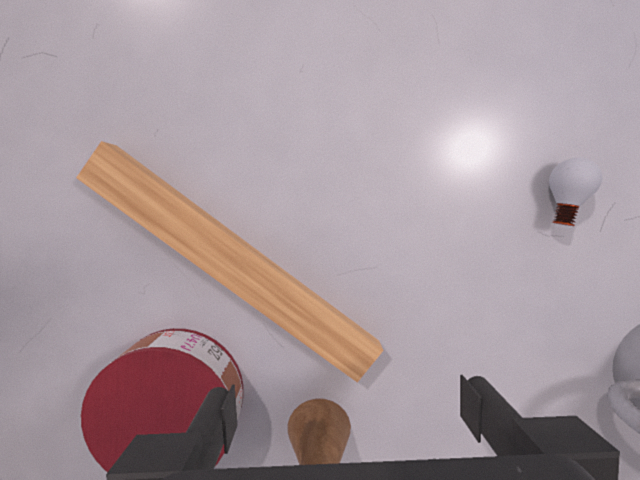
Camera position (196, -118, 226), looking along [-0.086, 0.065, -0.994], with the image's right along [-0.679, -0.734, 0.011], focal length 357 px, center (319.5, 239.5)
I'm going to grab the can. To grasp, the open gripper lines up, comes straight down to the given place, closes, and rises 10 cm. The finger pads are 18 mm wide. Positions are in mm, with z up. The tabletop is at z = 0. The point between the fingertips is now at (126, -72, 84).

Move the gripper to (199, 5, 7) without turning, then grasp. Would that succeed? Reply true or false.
false
